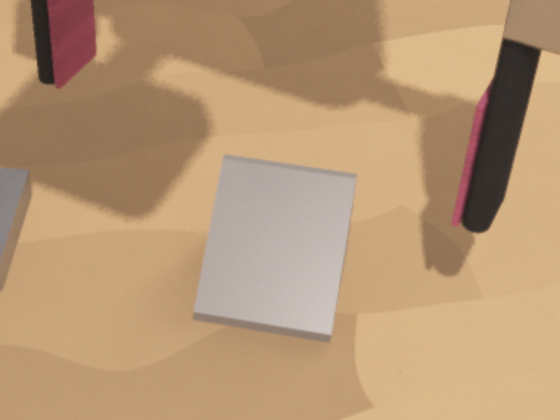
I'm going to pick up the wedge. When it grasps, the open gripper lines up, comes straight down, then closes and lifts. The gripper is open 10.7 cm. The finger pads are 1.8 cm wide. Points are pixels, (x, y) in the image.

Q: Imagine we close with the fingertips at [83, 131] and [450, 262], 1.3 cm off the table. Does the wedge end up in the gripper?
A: Yes.
